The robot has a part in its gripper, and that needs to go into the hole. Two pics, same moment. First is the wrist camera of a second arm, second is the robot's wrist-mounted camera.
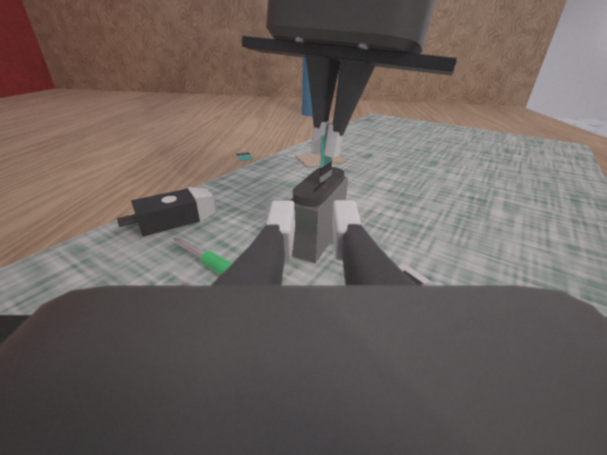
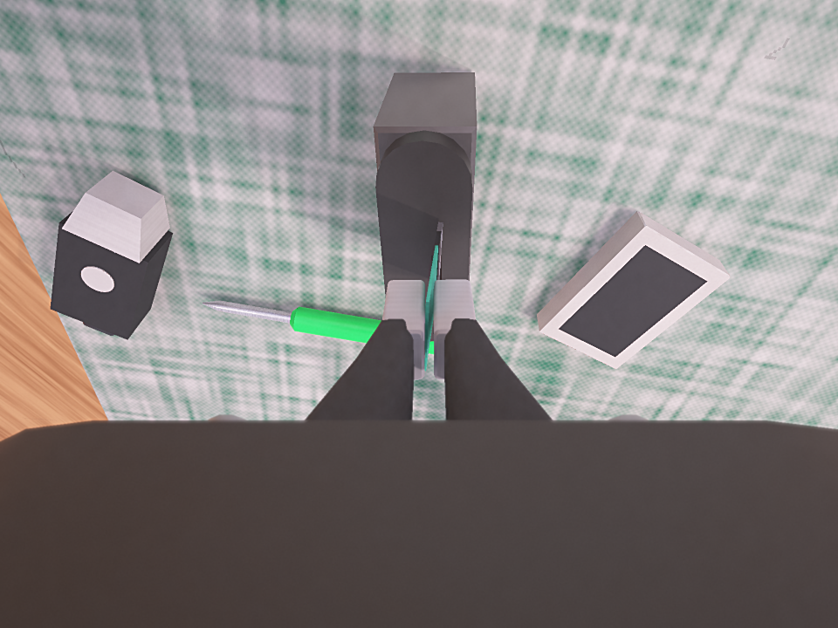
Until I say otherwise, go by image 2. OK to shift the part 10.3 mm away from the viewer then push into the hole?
Not yet. Tilt the part's rear end 2° to the right and 2° away from the viewer, pivoting on its tip. Roll it 3° anticlockwise, as seen from its rear end. Then make that move, and guide it straight in.

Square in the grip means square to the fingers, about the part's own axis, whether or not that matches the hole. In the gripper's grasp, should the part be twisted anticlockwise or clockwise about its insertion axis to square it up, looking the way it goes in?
Anticlockwise

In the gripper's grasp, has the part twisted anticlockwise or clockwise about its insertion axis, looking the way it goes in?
Clockwise
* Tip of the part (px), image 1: (325, 178)
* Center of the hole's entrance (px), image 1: (318, 186)
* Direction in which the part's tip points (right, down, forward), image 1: [-0.01, 0.88, 0.47]
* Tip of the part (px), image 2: (438, 255)
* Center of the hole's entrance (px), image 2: (436, 286)
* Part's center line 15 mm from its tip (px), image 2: (432, 293)
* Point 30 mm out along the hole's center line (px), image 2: (429, 377)
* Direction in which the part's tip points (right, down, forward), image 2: [0.11, -0.62, 0.78]
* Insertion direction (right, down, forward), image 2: [0.07, -0.65, 0.75]
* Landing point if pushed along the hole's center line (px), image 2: (439, 251)
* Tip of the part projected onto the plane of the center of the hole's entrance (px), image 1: (325, 180)

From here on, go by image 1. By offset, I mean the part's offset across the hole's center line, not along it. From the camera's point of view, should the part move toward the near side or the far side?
Toward the near side.

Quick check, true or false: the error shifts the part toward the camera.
False
